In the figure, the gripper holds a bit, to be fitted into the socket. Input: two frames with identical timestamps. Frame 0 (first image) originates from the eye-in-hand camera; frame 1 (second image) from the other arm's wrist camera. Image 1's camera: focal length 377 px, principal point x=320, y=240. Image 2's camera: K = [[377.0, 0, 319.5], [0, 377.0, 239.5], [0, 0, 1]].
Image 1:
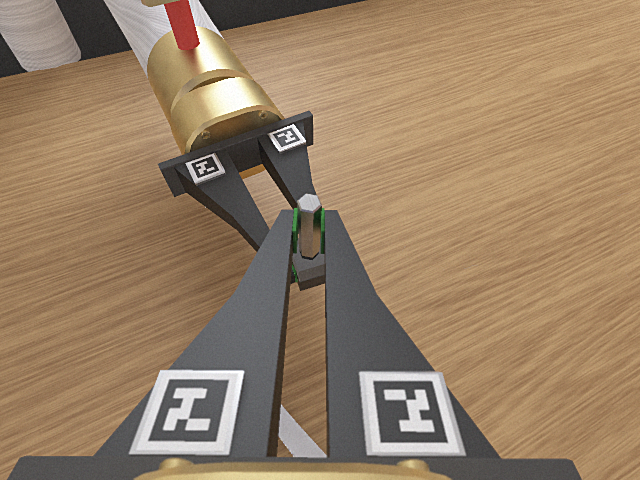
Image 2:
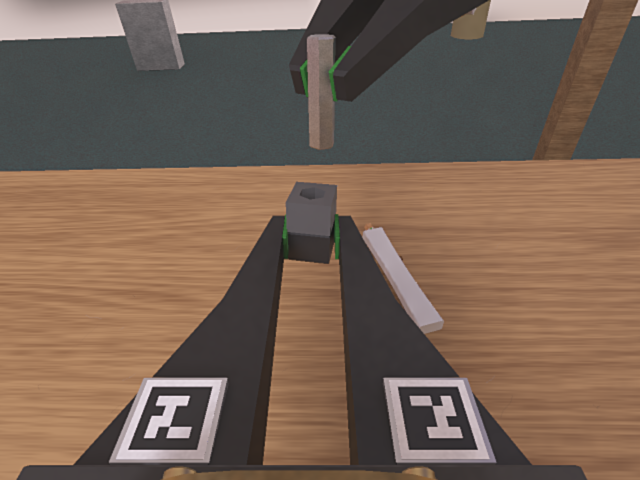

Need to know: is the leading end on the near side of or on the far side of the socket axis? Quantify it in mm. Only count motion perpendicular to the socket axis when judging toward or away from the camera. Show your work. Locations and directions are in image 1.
Image 1: leading end at x=309, y=249, socket at x=309, y=251
Image 2: leading end at x=321, y=145, socket at x=312, y=193
Let g be the gap along the axis, d the offset away from image 1's camera, and s the offset to the right in image 1
s ≈ 0.0 mm
In image 1 it looks 0.8 mm out along the axis: 0.46 g + 0.89 d = 0.8
In image 2 it looks 15.7 mm out along the axis: 0.9 g - 0.39 d + 0.21 s = 15.7
Solving: g = 14.6 mm, d = -6.6 mm
So: Near side, 6.6 mm
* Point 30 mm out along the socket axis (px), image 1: x=308, y=215
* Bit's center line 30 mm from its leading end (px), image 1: x=309, y=206
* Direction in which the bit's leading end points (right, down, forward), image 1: [-0.03, 0.51, 0.86]
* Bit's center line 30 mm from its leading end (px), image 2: x=321, y=45
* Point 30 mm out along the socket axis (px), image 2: x=312, y=102
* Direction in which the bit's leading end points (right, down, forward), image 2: [0.01, 0.82, 0.57]
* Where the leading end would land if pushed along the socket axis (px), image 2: x=321, y=185
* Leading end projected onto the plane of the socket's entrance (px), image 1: x=309, y=264
